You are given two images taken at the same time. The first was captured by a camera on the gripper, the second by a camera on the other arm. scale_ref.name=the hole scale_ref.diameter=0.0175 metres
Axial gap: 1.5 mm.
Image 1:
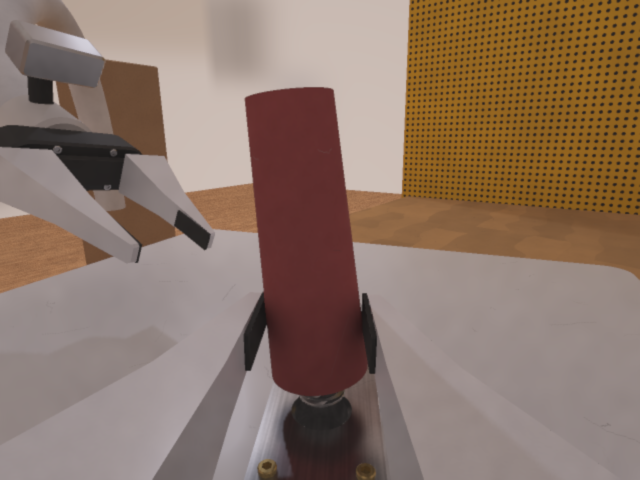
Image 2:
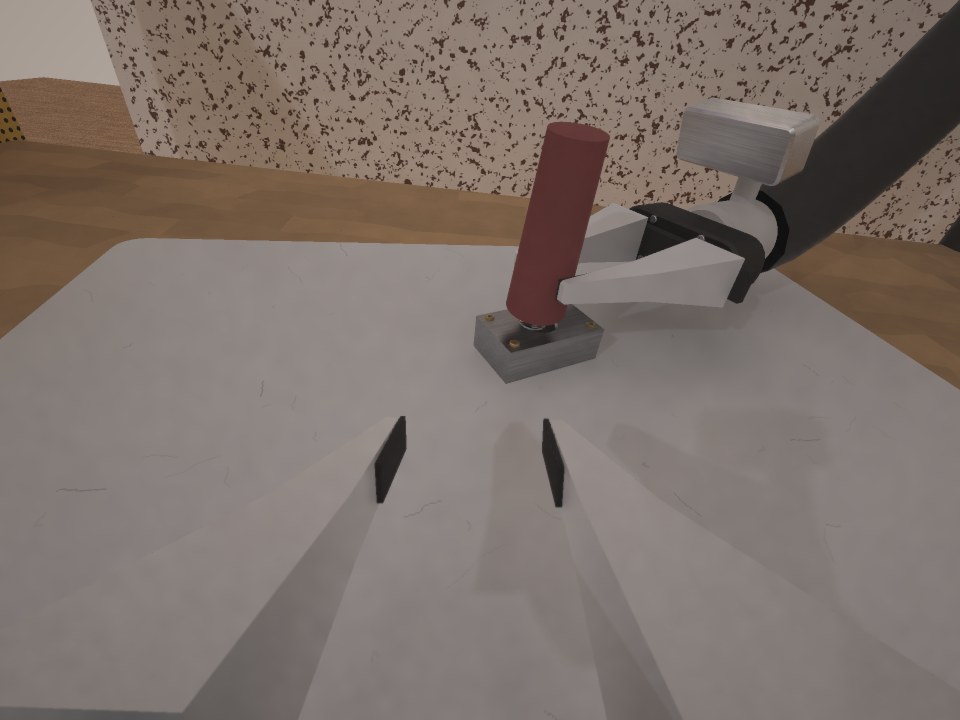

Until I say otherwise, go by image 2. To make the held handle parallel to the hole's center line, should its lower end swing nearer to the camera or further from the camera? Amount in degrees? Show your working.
If it were straight, the held handle would be seen about 59° from end-on
It's seen about 54° from end-on
Its upper end leans 59 - 54 = 5° nearer to the camera, so its lower end points further from the camera
Answer: 5° nearer
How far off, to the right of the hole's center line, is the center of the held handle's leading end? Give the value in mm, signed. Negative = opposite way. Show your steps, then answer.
Lower end at [531, 322], hole at [540, 322]
Gap along the axis ≈ 1.5 mm
Pushed straight in, it lands at [531, 324]
Its miss has a component of 8.0 px to the left
Scale that way ≈ 1.82 px/mm
Offset = 8.0 / 1.82 = 4.4 mm
Answer: -4.4
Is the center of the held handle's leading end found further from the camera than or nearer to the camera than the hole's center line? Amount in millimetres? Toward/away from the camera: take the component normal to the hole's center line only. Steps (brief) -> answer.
Image 2: lower end at [531, 322], hole at [540, 322]
Image 1: lower end at [322, 393], hole at [321, 408]
Let g be the gap along the axis, d the offset away from image 2's camera, and s the offset to the right in image 2
s ≈ -4.4 mm
In image 2 it looks -0.6 mm out along the axis: 0.86 g + 0.52 d + 0.01 s = -0.6
In image 1 it looks 4.6 mm out along the axis: 0.79 g - 0.42 d - 0.44 s = 4.6
Solving: g = 1.5 mm, d = -3.5 mm
Answer: 3.5 mm nearer
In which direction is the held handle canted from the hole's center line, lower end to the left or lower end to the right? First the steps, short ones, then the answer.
Lower end at [531, 322]
50 mm back along its center line: [552, 238]
If it were straight, that would be at [548, 234]
The difference has a component of 4.4 px to the right
At about 2.12 px/mm, that's 4.4 / 2.12 = 2.1 mm
Its upper end leans asin(2.1 / 50) = 2° that way, so its lower end points to the left
Answer: left
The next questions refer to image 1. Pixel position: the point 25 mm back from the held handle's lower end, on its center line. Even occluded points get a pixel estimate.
[315, 326]
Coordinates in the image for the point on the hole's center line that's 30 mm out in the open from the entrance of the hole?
[320, 324]
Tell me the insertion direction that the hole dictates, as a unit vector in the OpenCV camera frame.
[0.01, 0.97, 0.25]
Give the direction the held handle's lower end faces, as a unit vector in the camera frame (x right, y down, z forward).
[0.10, 0.97, 0.23]
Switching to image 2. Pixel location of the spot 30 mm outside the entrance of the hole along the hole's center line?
[550, 273]
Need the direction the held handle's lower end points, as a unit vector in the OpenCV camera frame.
[-0.11, 0.74, 0.67]
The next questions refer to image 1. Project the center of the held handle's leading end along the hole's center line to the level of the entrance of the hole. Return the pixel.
[322, 397]
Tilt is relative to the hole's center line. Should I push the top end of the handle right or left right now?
Right
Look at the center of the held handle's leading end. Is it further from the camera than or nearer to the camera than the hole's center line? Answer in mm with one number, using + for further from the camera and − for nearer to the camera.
+5.6
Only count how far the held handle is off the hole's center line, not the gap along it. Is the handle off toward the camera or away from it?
away
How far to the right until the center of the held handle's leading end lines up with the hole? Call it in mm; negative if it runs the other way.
-0.4
